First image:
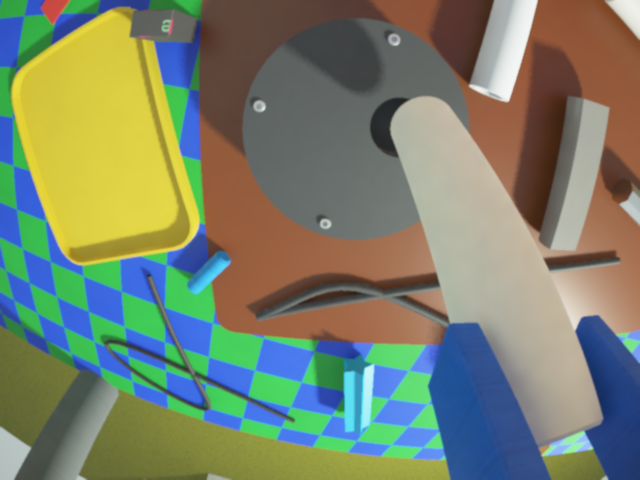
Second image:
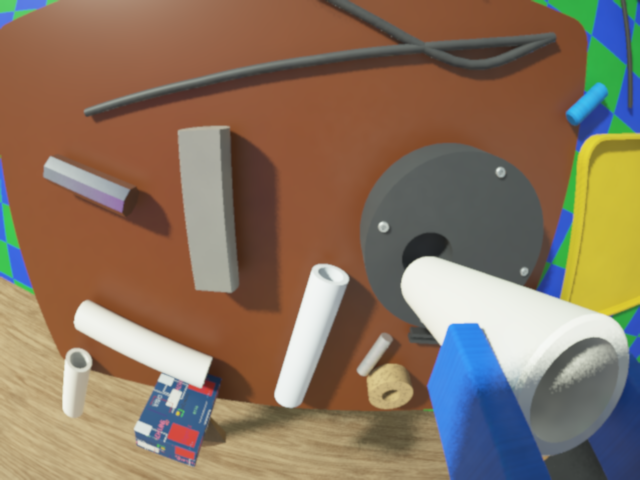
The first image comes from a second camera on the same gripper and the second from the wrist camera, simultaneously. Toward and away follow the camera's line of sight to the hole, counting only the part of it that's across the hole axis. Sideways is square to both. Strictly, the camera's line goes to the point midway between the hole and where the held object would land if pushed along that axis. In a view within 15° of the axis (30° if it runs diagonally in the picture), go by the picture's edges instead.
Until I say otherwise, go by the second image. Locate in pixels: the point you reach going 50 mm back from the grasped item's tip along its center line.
x=457, y=304

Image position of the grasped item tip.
x=428, y=284

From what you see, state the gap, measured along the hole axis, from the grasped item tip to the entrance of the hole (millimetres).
25.1 mm

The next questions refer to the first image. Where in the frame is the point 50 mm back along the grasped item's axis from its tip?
x=460, y=200

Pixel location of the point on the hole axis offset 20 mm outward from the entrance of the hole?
x=408, y=133

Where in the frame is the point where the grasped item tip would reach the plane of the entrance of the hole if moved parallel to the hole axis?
x=411, y=120

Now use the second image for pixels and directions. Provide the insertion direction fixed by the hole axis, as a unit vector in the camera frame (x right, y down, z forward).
[0.03, -0.41, 0.91]

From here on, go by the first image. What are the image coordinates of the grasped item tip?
x=423, y=126

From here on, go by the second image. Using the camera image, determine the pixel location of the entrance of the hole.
x=427, y=257

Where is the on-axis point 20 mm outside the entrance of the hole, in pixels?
x=436, y=273

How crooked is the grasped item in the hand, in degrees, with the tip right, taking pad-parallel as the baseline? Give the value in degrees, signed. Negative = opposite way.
3.8

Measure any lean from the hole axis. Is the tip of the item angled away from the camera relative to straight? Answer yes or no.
yes

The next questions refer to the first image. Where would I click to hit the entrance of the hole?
x=400, y=127

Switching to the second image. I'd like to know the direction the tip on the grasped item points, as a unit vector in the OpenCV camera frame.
[0.09, -0.03, 1.00]

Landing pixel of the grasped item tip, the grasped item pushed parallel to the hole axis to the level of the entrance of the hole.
x=418, y=262

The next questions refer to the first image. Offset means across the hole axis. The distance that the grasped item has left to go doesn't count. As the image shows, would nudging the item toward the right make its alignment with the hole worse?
Yes

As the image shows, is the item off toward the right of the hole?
Yes
